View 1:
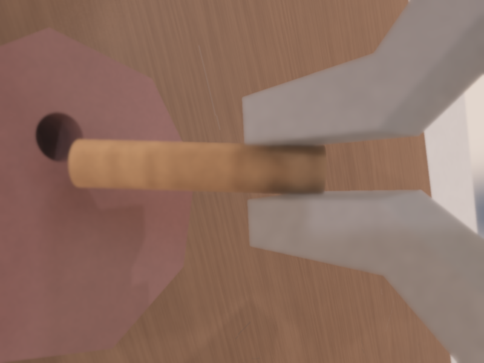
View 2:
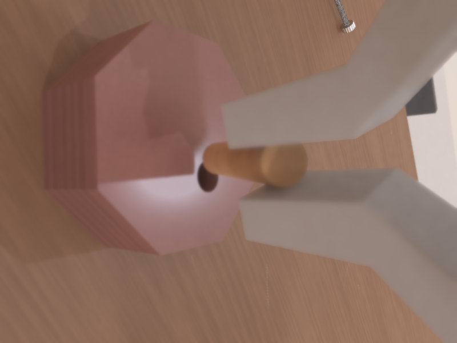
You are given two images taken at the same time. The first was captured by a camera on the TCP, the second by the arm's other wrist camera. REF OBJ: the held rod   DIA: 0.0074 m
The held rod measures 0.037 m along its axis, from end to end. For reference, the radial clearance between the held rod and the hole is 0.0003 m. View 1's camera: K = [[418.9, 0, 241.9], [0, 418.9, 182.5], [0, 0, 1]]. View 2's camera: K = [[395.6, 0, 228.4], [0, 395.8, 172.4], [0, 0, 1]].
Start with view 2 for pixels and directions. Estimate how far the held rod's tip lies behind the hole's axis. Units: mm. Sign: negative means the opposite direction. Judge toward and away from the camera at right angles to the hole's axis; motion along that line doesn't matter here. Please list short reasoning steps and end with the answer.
View 2: tip at (217, 158), hole at (208, 176)
View 1: tip at (79, 163), hole at (60, 137)
Let g be the gap along the axis, d the offset away from view 2's camera, and s the offset downward in view 2
s ≈ -4.2 mm
In view 2 it looks 2.3 mm out along the axis: 0.75 g + 0.66 d + 0.02 s = 2.3
In view 1 it looks 1.8 mm out along the axis: 0.49 g - 0.8 d + 0.36 s = 1.8
Solving: g = 4.4 mm, d = -1.4 mm
Answer: -1.4
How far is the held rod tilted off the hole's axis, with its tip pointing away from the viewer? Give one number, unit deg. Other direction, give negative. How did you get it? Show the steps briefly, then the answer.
If it were straight, the held rod would be seen about 50° from end-on
It's seen about 15° from end-on
Its back end leans 50 - 15 = 35° toward the viewer, so its tip points away from the viewer
Answer: 35
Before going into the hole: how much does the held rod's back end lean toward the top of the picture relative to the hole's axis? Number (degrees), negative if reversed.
-3
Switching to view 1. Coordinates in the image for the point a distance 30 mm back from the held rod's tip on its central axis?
(274, 168)
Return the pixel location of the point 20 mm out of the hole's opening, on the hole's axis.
(139, 123)
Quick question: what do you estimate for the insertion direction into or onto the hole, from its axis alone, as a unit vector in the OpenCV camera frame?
[-0.79, 0.03, 0.62]
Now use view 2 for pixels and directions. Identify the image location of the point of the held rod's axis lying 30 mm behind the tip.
(266, 160)
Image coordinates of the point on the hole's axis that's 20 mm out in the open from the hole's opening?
(278, 174)
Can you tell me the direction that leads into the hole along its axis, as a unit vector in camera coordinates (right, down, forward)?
[-0.78, 0.02, 0.62]
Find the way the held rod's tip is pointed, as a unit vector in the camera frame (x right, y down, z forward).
[-0.29, -0.05, 0.96]
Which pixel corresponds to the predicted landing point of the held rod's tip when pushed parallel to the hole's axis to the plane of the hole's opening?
(203, 159)
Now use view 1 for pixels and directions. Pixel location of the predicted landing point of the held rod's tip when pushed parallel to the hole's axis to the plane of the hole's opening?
(64, 164)
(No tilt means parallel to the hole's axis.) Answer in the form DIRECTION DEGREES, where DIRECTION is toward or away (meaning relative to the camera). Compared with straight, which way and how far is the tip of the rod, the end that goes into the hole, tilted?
toward 34
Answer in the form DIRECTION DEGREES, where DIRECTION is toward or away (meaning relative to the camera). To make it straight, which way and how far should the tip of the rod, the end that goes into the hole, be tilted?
away 34
